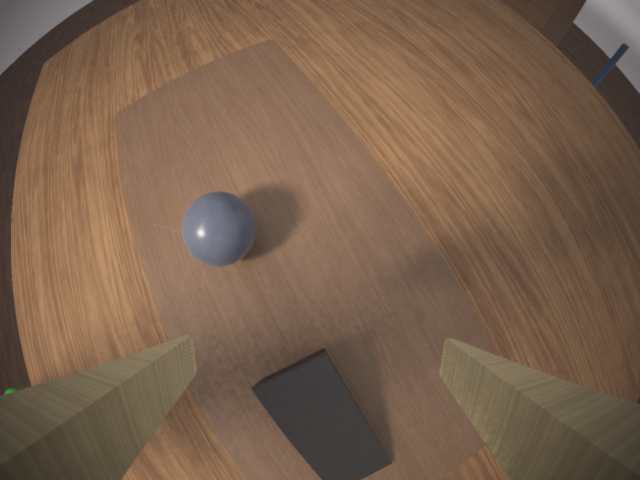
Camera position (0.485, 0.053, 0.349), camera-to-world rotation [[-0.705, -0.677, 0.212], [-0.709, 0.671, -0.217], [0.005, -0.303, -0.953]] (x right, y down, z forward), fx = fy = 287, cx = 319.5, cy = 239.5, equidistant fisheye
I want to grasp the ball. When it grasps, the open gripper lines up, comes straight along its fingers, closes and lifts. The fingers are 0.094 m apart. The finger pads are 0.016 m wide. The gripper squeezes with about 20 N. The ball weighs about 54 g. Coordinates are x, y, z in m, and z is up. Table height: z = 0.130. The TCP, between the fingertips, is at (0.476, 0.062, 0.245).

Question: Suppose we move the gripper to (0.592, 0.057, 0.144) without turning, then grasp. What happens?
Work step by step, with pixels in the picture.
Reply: Open fingertips: (169, 229) and (277, 230)
Their height above the table: 0.014 m
Way in: clear.
The fingers overlap it by 0.042 m from their tips.
Width at the pads: 0.055 m
Once gripped, the pads press on it head-on.
Weight: about 54 g
Center of mass: (218, 229)
The pads can hold that.
Answer: It's held firmly, and lifts cleanly.

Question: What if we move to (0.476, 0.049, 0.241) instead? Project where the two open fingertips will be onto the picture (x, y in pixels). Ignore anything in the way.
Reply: (219, 333) and (457, 332)

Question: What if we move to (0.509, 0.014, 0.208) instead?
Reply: (250, 239) and (426, 241)

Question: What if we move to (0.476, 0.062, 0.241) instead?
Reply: (198, 353) and (438, 356)

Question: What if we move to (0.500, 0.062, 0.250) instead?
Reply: (153, 306) and (403, 315)

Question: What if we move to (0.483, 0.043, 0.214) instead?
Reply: (238, 312) and (431, 312)

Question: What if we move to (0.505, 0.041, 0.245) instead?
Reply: (186, 264) and (423, 268)

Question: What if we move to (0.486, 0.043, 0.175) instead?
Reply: (251, 314) and (404, 314)

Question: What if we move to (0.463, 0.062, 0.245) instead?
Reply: (217, 380) and (463, 377)
